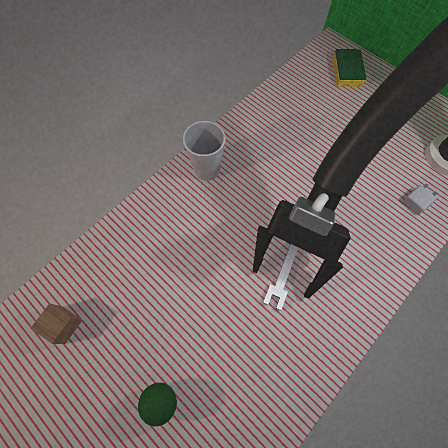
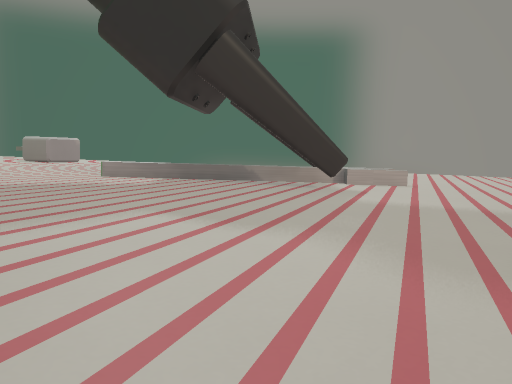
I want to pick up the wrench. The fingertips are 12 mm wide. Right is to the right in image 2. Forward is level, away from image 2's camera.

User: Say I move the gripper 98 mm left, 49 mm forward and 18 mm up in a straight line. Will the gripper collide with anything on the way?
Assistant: No.
